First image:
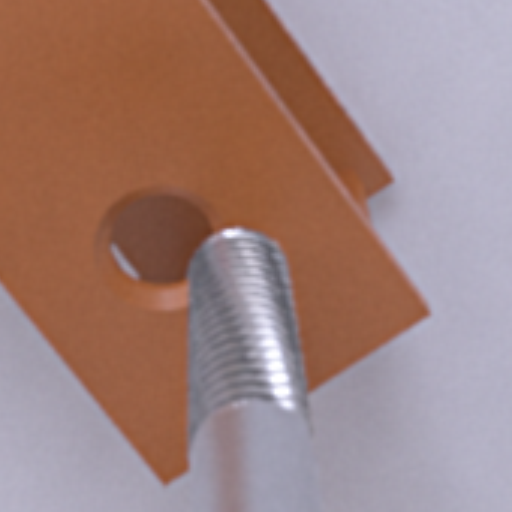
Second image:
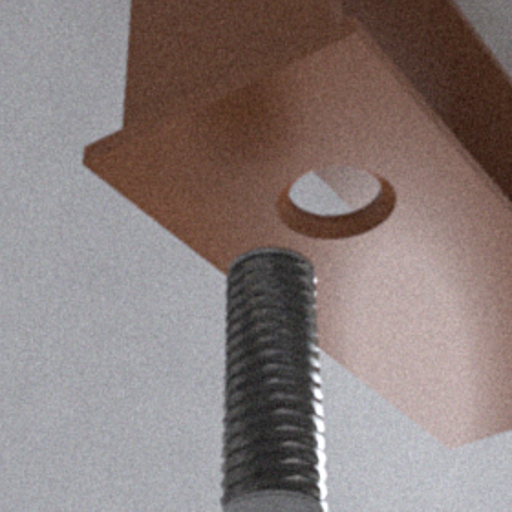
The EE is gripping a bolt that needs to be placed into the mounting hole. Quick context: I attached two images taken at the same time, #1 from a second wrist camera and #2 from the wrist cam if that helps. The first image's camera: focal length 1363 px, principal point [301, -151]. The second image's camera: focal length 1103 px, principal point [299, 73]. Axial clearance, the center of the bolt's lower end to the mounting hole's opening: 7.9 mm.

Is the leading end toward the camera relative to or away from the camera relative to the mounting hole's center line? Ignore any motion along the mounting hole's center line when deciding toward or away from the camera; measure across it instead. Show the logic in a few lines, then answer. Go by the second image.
The second image: leading end at [270, 270], mounting hole at [336, 204]
The first image: leading end at [238, 273], mounting hole at [161, 248]
Let g be the gap along the axis, d the offset away from the second image's camera, and s the offset to the right in the second image
s ≈ -7.8 mm
In the second image it looks 6.5 mm out along the axis: 0.8 g + 0.6 d + 0.02 s = 6.5
In the first image it looks 1.8 mm out along the axis: 0.46 g - 0.87 d + 0.17 s = 1.8
Solving: g = 7.9 mm, d = 0.6 mm
Answer: Away
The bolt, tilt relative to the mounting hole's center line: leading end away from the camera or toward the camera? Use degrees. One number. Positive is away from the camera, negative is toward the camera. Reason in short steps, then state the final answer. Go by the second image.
Leading end at [270, 270]
20 mm back along its center line: [272, 442]
If it were straight, that would be at [279, 444]
The difference has a component of 2.3 px toward the camera
At about 4.62 px/mm, that's 2.3 / 4.62 = 0.5 mm
Its back end leans asin(0.5 / 20) = 1° that way, so its leading end points away from the camera
Answer: 1
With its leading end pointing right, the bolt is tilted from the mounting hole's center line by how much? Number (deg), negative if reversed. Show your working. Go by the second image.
Leading end at [270, 270]
20 mm back along its center line: [272, 442]
If it were straight, that would be at [279, 444]
The difference has a component of 6.3 px left
At about 10.29 px/mm, that's 6.3 / 10.29 = 0.6 mm
Its back end leans asin(0.6 / 20) = 2° that way, so its leading end points right
Answer: 2
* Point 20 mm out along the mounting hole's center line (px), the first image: [150, 357]
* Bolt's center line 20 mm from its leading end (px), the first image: [248, 399]
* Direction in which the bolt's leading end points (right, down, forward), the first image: [-0.08, -0.21, 0.97]
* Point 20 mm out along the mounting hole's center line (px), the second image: [352, 362]
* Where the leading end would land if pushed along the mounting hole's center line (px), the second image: [268, 212]
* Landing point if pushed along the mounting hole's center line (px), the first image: [237, 235]
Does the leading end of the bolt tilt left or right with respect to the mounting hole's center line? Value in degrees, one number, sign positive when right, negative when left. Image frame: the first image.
-2
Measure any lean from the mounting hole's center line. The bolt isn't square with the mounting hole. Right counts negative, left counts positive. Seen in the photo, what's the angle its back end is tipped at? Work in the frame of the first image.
-2°
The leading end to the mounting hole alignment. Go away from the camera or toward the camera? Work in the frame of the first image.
Away
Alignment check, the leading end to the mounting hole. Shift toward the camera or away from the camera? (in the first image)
Away
